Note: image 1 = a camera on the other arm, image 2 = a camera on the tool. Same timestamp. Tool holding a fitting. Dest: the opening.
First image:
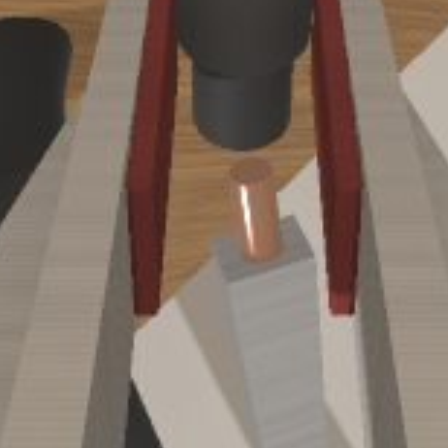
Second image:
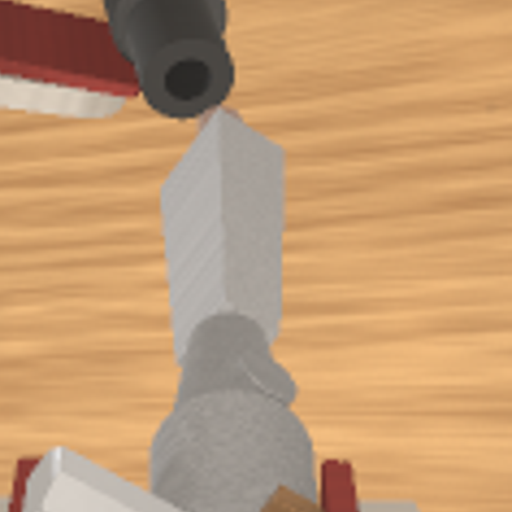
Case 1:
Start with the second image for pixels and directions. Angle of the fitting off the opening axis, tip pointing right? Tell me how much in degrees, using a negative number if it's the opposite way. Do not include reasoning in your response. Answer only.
7
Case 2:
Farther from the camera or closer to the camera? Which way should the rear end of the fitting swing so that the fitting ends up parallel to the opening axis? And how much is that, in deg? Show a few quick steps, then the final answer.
Tip at [220, 127]
50 mm back along its center line: [229, 409]
If it were straight, that would be at [350, 510]
The difference has a component of 113.3 px closer to the camera
At about 9.05 px/mm, that's 113.3 / 9.05 = 12.5 mm
Its rear end leans asin(12.5 / 50) = 14° that way, so its tip points farther from the camera
Answer: 14° farther
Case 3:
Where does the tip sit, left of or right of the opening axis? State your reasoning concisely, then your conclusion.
Tip at [220, 127], opening at [188, 79]
Gap along the axis ≈ 9.8 mm
Pushed straight in, it lands at [202, 73]
Its miss has a component of 15.4 px right
Scale that way ≈ 9.52 px/mm
Offset = 15.4 / 9.52 = 1.6 mm
Answer: right
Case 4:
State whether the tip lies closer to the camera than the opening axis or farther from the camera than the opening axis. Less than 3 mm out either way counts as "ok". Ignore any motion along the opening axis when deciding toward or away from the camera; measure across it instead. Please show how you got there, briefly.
The second image: tip at [220, 127], opening at [188, 79]
The first image: tip at [250, 170], opening at [241, 112]
Let g be the gap along the axis, d the offset away from the second image's camera, and s the offset to the right in the second image
s ≈ 1.6 mm
In the second image it looks 5.5 mm out along the axis: 0.58 g + 0.82 d - 0.01 s = 5.5
In the first image it looks 5.9 mm out along the axis: 0.69 g - 0.39 d - 0.61 s = 5.9
Solving: g = 9.8 mm, d = -0.2 mm
Answer: ok
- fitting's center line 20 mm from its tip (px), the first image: [272, 324]
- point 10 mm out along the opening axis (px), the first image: [240, 180]
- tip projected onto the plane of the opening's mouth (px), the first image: [252, 103]
